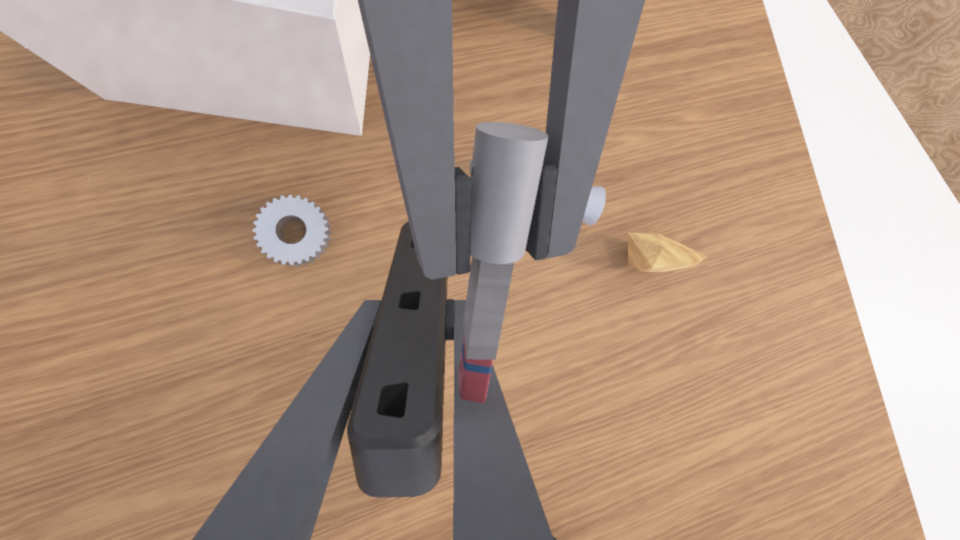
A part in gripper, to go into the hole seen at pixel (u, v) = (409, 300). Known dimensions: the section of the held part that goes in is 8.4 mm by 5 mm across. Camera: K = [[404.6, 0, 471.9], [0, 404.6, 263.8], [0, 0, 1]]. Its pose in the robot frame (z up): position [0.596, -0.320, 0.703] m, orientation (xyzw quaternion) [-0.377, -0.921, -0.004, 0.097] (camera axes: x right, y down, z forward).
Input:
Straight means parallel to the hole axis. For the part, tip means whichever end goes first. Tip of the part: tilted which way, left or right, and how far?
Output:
5.0° to the left
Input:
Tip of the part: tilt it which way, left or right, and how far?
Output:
5.0° to the right
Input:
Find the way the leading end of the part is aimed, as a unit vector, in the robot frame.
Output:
[0.59, 0.58, -0.57]
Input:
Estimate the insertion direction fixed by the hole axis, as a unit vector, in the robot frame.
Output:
[0.53, 0.64, -0.56]
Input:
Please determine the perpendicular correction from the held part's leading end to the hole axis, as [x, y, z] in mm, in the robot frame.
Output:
[-3.9, -20.5, -27.3]
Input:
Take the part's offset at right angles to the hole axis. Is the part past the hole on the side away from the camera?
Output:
No
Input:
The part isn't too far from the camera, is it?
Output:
No, it isn't.
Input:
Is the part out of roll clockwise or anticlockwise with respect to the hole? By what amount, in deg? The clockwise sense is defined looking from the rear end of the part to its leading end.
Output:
2.9 degrees anticlockwise
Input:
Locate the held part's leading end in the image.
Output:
[471, 387]
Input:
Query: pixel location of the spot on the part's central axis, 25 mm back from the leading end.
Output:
[487, 283]
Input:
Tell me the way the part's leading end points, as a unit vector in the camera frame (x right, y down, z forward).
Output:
[-0.11, 0.86, 0.50]
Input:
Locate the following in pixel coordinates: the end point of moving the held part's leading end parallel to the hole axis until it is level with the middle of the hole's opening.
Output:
[471, 388]
